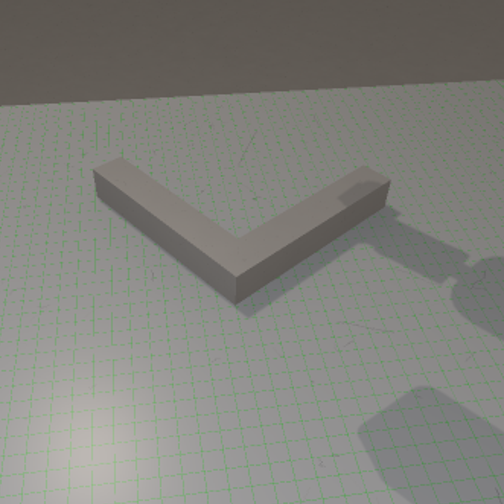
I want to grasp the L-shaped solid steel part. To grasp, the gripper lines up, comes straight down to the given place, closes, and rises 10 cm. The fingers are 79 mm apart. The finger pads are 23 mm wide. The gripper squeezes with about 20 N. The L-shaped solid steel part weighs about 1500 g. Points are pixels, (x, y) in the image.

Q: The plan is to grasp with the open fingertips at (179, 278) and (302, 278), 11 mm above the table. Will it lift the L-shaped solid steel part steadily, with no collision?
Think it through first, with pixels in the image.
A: Way in: clear.
The fingers overlap it by 14 mm from their tips.
They meet a corner or a slope.
That's too steep for friction to hold.
Answer: No.
